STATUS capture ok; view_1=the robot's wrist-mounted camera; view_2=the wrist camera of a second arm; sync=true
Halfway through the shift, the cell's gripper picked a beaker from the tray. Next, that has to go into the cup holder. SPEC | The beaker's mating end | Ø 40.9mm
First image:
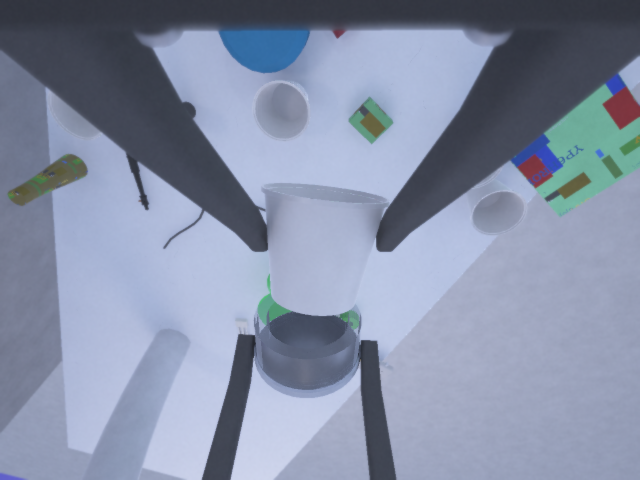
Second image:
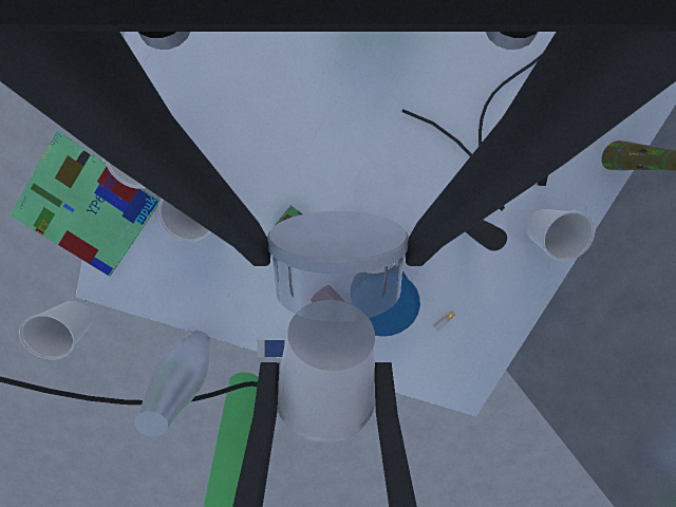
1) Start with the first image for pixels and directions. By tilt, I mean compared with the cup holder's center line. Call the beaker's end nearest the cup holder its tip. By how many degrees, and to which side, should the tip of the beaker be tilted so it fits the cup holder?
5° to the right
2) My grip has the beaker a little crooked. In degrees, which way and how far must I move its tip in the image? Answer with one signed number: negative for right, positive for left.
-5°
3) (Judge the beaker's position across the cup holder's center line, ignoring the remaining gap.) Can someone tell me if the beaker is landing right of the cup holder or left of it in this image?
It's landing right of it.
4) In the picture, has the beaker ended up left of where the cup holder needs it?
No
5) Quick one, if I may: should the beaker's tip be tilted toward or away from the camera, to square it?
Away
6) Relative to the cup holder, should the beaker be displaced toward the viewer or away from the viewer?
Away from the viewer
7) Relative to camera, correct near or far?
Far
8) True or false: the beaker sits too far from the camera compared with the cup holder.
False
